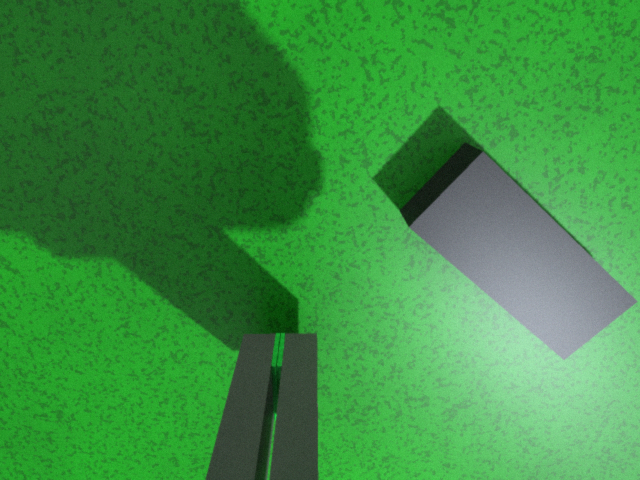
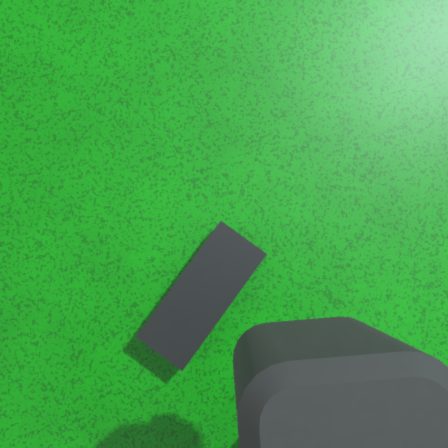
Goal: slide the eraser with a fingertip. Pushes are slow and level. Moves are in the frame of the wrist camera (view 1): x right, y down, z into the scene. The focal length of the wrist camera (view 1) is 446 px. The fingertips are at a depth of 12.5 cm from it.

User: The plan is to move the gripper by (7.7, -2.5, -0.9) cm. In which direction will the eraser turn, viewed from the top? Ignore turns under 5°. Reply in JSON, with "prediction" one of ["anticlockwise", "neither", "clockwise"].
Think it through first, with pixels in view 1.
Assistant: The push goes from (281, 358) to (575, 271).
In view 1, it goes mostly right.
The center of mass is at (516, 255). Projected to the push's height, it's at (519, 258).
The push's line passes below the center of mass.
Pushing right, below the center of mass, turns it counterclockwise.
Answer: {"prediction": "anticlockwise"}
